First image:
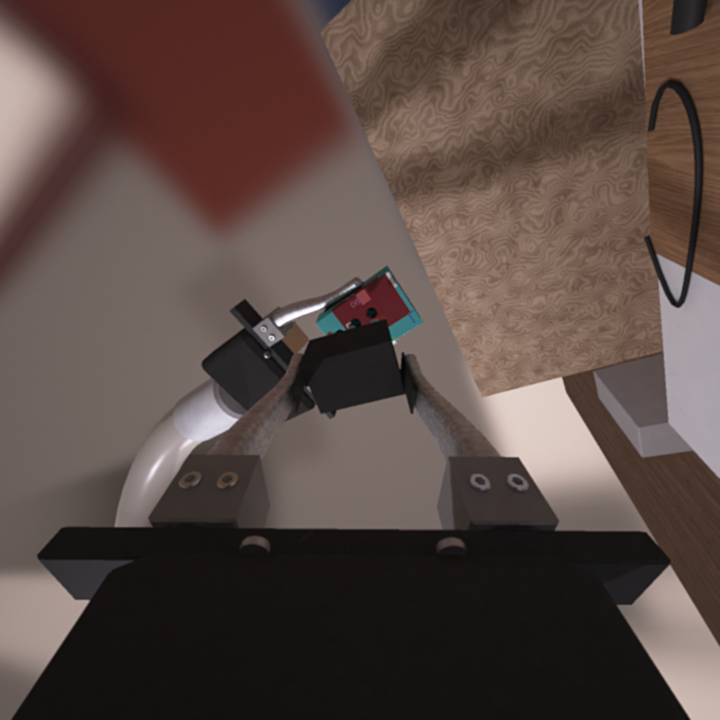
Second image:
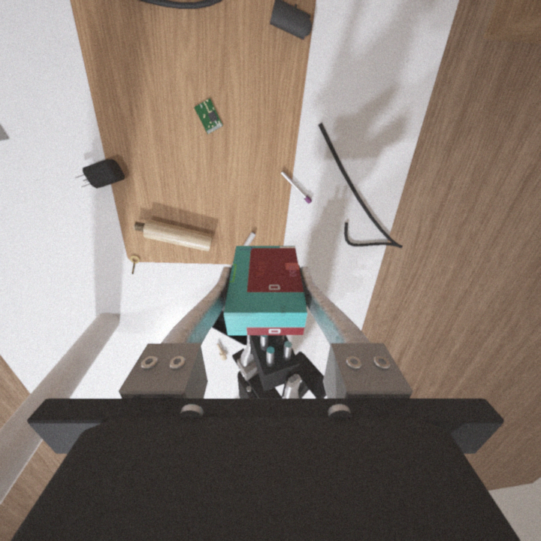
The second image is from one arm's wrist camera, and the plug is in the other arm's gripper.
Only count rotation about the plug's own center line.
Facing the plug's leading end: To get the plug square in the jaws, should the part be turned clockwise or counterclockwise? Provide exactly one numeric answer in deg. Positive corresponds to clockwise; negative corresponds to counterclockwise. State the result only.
-17

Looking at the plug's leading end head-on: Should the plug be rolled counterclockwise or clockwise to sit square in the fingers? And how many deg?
17 degrees counterclockwise

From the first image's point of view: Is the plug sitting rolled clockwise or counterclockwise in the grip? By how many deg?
17 degrees counterclockwise

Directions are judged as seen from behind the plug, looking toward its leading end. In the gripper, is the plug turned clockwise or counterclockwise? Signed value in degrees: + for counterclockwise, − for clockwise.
17
